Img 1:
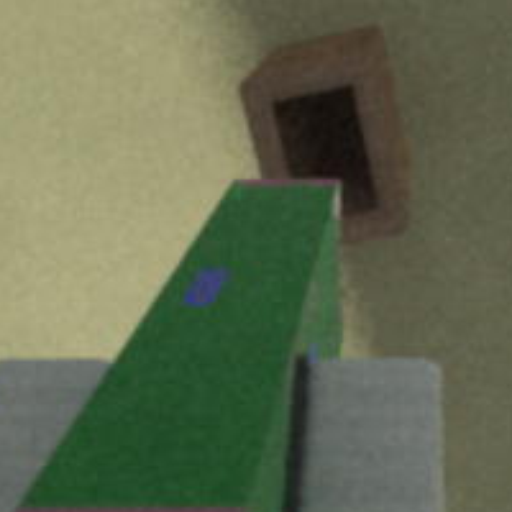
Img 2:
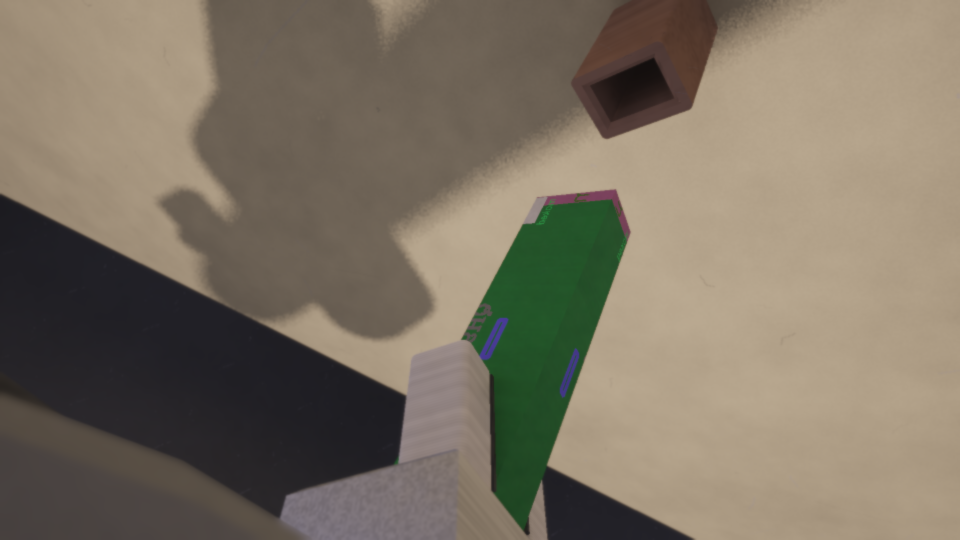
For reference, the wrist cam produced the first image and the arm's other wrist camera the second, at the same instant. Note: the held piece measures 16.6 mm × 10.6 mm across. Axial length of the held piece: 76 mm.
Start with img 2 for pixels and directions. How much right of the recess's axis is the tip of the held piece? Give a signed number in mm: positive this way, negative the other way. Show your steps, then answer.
Tip at (584, 212), recess at (630, 94)
Gap along the axis ≈ 44.9 mm
Pushed straight in, it lands at (636, 95)
Its miss has a component of 6.2 px right
Scale that way ≈ 4.11 px/mm
Offset = 6.2 / 4.11 = 1.5 mm
Final answer: +1.5
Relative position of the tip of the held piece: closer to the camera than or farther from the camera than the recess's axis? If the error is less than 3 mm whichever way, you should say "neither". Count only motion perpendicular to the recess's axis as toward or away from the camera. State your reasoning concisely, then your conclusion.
Tip at (584, 212), recess at (630, 94)
Gap along the axis ≈ 44.9 mm
Pushed straight in, it lands at (636, 95)
Its miss has a component of 1.8 px closer to the camera
Scale that way ≈ 3.69 px/mm
Offset = 1.8 / 3.69 = 0.5 mm
Final answer: neither
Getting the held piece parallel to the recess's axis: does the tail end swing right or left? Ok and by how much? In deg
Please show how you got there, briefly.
Tip at (584, 212)
30 mm back along its center line: (533, 326)
If it were straight, that would be at (533, 326)
The difference has a component of 0.0 px right
At about 6.0 px/mm, that's 0.0 / 6.0 = 0.0 mm
Its tail end leans asin(0.0 / 30) = 0° that way
Final answer: 0 deg
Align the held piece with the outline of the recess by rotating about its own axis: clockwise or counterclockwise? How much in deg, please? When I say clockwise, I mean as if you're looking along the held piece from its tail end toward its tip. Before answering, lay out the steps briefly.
Across its tip, its midline runs from (549, 215) to (621, 209)
Matched to the recess, that would run from (552, 220) to (618, 203)
So it's rolled about 12° clockwise
Final answer: counterclockwise, 12 deg
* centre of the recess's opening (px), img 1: (325, 159)
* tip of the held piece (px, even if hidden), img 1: (291, 258)
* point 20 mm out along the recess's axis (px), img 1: (314, 191)
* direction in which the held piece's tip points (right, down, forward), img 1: [0.02, -0.45, 0.89]
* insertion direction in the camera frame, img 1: [0.02, -0.45, 0.89]
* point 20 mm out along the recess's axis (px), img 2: (608, 140)
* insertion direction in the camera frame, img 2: [0.39, -0.70, 0.60]
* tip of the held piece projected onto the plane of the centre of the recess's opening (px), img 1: (322, 170)
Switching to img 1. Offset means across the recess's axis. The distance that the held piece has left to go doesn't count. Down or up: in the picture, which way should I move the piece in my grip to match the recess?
up
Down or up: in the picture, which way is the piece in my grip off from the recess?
down
